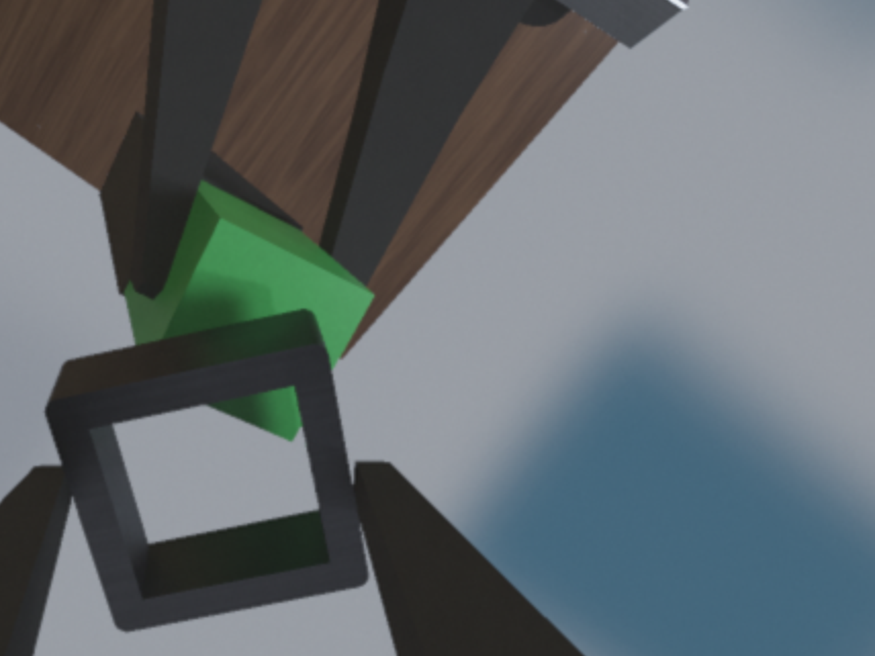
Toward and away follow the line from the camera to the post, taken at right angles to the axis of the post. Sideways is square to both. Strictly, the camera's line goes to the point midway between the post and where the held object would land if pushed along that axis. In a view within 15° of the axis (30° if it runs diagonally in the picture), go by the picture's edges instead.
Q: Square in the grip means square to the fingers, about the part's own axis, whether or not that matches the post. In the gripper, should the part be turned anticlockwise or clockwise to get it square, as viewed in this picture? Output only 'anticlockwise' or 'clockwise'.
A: clockwise

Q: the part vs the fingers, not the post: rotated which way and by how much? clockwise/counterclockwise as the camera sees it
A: counterclockwise, 12°

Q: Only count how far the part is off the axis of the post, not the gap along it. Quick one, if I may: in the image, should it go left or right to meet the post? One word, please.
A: right

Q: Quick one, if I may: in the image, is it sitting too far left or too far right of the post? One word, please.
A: left

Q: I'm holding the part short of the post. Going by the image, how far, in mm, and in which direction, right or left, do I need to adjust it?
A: 11.1 mm, right

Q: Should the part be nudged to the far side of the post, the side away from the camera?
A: No

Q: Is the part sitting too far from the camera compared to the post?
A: Yes

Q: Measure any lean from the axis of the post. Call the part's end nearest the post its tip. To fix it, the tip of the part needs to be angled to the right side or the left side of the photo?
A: It needs to be angled to the left side.
